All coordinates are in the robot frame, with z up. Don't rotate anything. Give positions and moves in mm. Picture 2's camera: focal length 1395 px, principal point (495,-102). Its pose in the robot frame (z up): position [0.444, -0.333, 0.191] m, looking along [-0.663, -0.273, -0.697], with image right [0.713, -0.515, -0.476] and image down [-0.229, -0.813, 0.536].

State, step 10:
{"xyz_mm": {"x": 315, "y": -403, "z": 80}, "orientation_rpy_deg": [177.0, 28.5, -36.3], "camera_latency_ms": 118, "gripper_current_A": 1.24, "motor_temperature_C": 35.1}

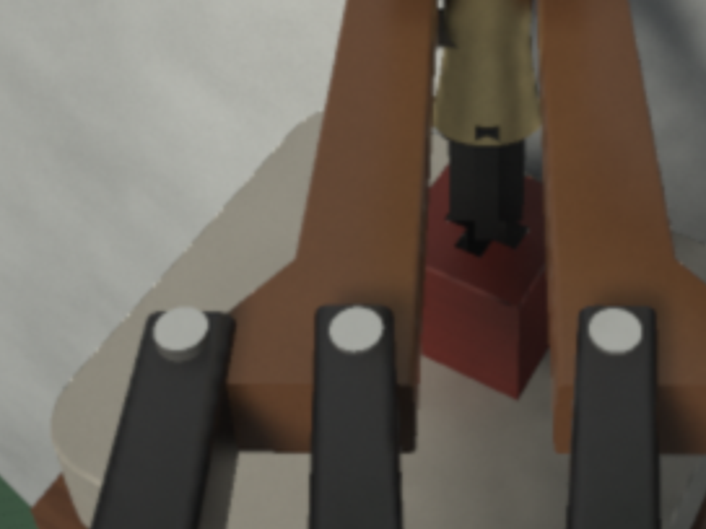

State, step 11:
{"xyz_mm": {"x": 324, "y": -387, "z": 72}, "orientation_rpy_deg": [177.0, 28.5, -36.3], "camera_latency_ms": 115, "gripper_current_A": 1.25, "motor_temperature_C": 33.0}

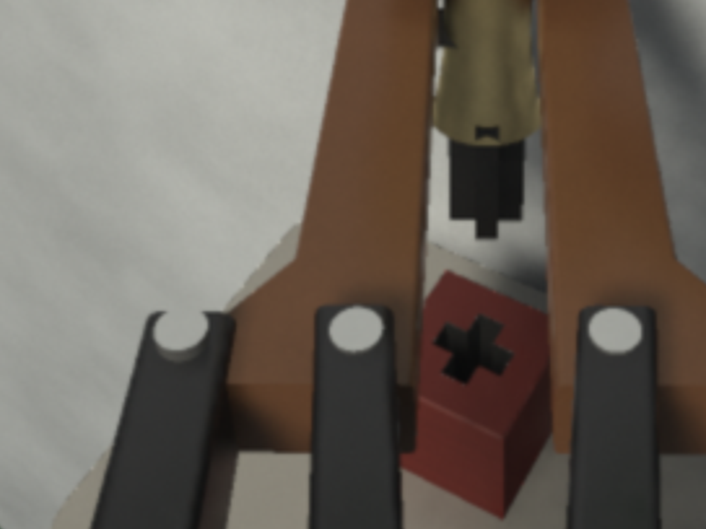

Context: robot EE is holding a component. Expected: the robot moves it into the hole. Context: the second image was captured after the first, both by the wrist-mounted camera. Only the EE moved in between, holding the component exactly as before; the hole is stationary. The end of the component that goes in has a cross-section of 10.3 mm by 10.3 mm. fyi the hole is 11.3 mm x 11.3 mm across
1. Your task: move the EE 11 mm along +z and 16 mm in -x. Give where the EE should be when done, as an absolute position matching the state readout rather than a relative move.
{"x": 308, "y": -387, "z": 83}

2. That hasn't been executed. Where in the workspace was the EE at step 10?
{"x": 315, "y": -403, "z": 80}
